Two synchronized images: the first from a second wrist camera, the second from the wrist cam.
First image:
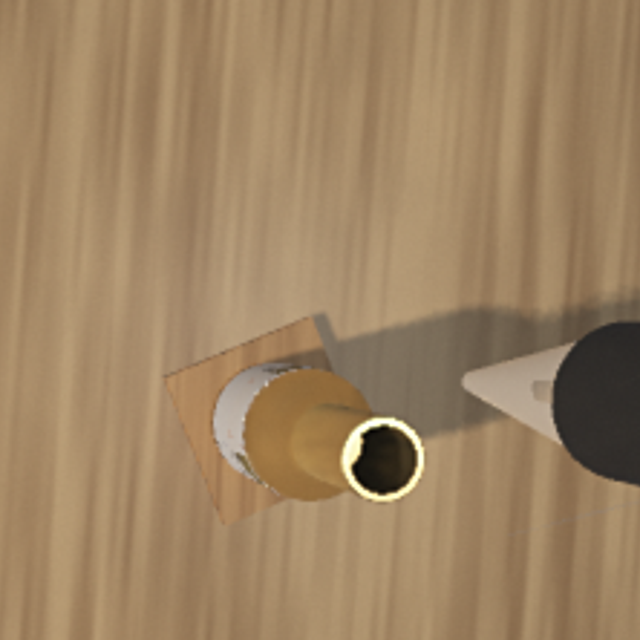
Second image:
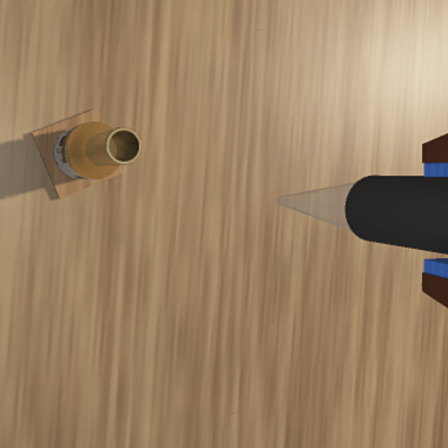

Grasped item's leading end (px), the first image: (472, 381)
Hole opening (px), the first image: (383, 459)
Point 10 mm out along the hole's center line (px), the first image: (401, 465)
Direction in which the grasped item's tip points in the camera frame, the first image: [-0.11, -0.02, 0.99]
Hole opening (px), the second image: (124, 145)
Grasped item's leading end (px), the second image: (280, 200)
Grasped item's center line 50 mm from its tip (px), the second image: (423, 212)
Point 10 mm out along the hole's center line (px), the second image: (131, 144)
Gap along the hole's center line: 90 mm
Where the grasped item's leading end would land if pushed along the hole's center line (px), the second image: (166, 190)
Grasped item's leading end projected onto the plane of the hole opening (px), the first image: (285, 357)
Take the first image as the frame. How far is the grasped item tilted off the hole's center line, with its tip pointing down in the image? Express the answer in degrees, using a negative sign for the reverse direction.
0
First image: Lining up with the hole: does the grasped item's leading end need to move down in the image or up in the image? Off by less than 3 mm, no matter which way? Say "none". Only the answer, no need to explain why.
Down
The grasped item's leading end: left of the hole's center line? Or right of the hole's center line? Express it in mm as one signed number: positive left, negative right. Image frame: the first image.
17
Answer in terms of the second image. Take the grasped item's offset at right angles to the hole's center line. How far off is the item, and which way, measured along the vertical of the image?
17 mm toward the bottom
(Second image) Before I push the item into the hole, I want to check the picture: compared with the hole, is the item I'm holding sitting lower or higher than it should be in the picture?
lower
